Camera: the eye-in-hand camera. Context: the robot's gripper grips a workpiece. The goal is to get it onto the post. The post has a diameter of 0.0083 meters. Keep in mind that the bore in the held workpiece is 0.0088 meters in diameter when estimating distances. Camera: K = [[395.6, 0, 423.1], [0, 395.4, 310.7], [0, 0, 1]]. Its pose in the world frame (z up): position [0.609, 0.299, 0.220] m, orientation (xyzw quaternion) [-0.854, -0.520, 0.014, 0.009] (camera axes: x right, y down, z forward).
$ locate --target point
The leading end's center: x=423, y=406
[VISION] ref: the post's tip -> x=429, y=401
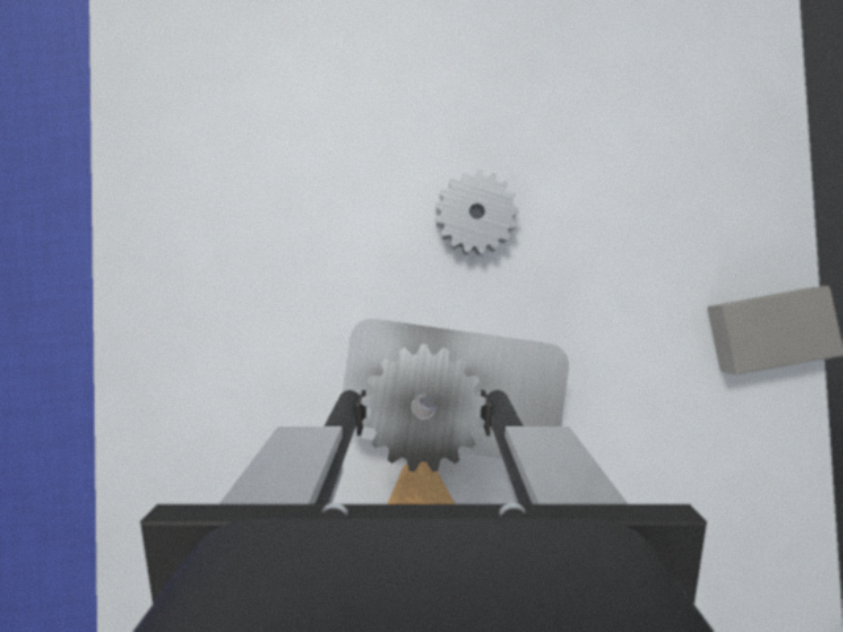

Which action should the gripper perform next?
Tilt the workpiece's back end 11 degrees down in the image, pivoting on its leading end. Move the workpiece 2.3 mm right and 0.9 mm down in the image. Then slide it straight on.

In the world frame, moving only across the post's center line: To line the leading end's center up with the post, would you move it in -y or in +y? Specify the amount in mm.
+y, 1.6 mm

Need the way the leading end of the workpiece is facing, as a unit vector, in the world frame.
[0.16, -0.10, -0.98]

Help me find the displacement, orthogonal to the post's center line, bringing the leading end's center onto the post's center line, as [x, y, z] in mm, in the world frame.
[1.8, 1.6, 0.0]

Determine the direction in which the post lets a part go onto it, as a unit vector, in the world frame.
[0.00, 0.00, -1.00]
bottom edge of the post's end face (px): x=429, y=407
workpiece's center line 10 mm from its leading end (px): x=423, y=406
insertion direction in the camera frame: [0.01, 0.03, 1.00]
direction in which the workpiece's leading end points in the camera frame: [0.00, 0.22, 0.98]
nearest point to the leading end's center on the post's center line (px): x=429, y=408
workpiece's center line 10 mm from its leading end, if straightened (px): x=423, y=411
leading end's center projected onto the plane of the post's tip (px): x=424, y=398
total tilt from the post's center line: 11 degrees
